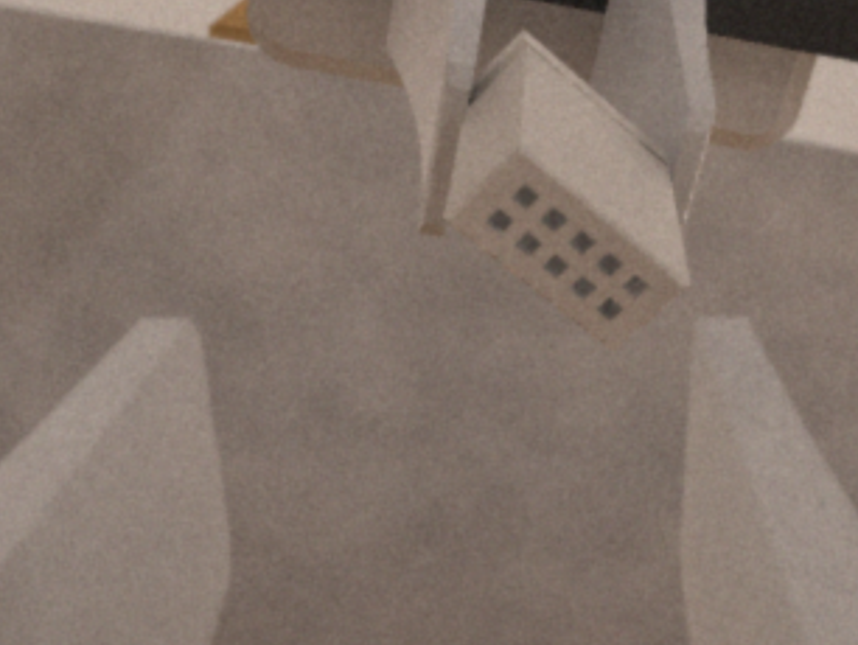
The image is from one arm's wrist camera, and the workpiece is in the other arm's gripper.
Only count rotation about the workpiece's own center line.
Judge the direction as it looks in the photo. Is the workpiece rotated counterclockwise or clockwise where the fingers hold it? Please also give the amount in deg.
31° clockwise
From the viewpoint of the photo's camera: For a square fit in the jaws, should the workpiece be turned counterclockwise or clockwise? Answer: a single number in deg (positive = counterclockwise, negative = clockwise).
31
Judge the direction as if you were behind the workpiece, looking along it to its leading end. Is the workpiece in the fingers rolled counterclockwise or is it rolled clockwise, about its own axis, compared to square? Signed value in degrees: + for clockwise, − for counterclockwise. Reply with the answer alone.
-31
